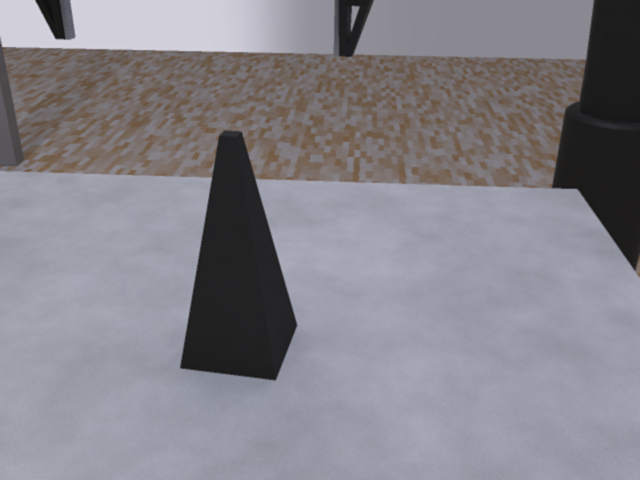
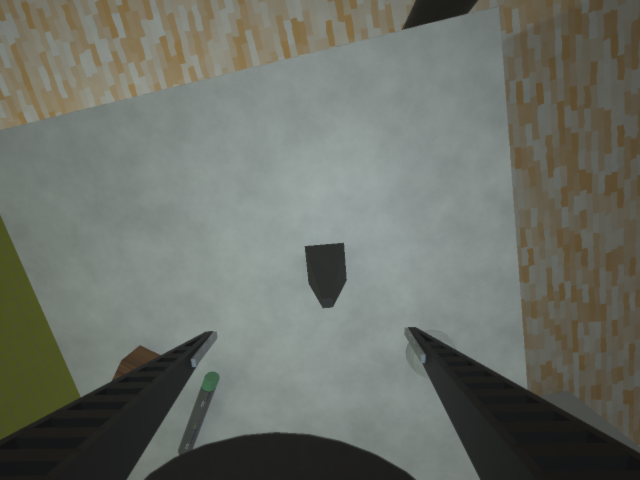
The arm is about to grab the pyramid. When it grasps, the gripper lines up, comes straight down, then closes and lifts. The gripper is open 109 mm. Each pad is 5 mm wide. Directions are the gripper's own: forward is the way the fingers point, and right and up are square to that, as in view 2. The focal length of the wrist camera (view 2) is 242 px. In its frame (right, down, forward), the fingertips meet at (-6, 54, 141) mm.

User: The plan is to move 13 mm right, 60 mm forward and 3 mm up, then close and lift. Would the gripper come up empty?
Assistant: No.
